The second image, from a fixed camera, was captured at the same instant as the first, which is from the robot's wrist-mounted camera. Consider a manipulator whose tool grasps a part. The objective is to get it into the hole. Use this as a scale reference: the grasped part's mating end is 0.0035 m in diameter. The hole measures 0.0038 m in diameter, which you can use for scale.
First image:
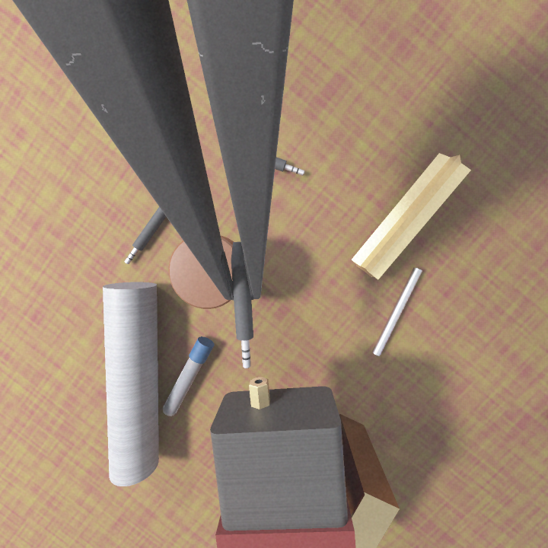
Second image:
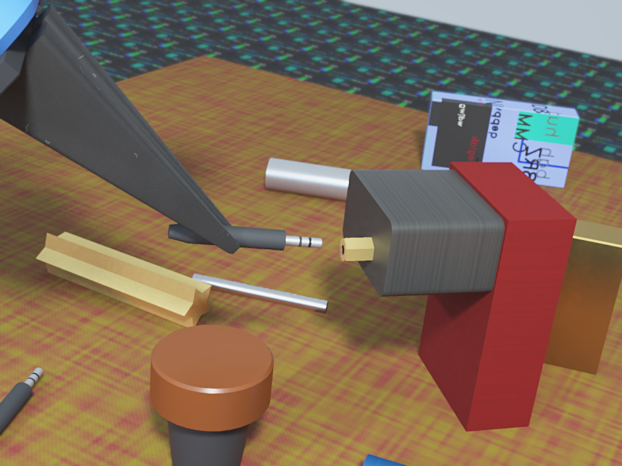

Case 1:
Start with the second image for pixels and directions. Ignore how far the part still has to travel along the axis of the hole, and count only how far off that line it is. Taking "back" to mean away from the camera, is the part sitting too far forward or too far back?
too far forward

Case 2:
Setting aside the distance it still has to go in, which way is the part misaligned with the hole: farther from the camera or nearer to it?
Nearer

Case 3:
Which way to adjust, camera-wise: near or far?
Far.

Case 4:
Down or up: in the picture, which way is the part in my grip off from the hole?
up

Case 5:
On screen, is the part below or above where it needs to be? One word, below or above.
above

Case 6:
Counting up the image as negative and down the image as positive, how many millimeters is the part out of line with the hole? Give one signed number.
-3 mm

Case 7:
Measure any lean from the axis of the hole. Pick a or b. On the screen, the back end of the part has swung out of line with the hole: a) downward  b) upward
b

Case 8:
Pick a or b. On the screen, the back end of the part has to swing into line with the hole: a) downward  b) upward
a

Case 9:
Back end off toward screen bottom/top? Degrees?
Toward screen top, 6°
